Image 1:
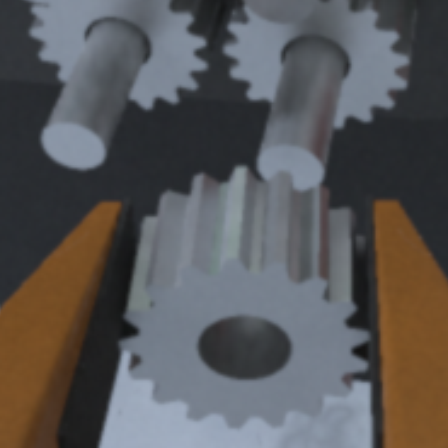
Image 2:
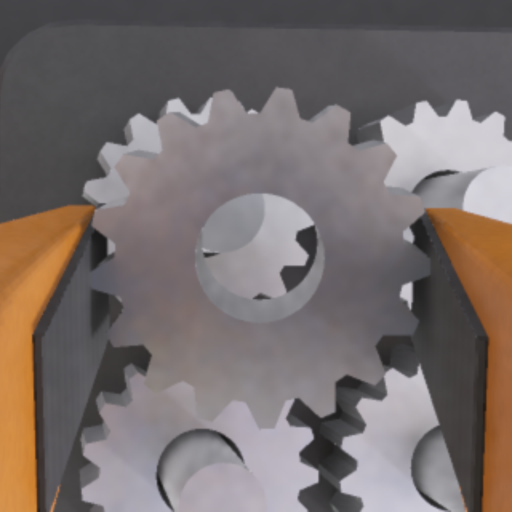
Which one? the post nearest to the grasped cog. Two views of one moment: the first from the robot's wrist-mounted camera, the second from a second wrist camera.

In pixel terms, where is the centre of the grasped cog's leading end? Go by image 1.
(252, 253)
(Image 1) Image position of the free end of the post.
(290, 168)
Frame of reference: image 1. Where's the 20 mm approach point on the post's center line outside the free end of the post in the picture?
(257, 308)
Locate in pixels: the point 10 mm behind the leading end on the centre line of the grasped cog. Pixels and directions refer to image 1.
(246, 327)
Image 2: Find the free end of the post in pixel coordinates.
(221, 208)
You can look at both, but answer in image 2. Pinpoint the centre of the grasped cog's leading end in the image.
(259, 242)
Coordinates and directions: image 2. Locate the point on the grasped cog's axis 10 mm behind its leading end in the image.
(259, 254)
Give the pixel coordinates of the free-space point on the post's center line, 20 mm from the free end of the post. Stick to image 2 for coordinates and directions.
(251, 201)
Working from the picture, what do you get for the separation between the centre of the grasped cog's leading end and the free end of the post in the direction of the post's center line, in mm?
15.4
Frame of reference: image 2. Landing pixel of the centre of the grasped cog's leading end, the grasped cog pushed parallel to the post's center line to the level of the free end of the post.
(235, 242)
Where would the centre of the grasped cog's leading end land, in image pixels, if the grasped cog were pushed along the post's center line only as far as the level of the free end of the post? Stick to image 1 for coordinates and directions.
(278, 149)
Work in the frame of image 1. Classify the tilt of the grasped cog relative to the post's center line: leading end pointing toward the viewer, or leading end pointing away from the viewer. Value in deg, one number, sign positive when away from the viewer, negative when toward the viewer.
7
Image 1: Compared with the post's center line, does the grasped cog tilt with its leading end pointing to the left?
Yes
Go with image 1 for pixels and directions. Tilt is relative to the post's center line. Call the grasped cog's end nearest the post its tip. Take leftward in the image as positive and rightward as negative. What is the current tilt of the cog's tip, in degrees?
7°
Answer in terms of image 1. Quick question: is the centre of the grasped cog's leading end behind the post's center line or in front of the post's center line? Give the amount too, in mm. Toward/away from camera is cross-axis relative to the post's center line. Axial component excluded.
2.9 mm in front
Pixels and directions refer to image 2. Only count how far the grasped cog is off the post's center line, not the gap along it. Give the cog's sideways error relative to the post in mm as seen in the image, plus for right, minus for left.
+1.4 mm
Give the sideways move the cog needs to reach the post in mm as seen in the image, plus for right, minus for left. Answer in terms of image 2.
-1.4 mm
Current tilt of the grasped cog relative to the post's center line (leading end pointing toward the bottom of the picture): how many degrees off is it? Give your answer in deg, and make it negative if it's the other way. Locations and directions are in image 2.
-6
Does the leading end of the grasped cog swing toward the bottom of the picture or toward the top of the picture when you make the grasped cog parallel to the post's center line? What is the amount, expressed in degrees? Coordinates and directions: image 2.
6° down
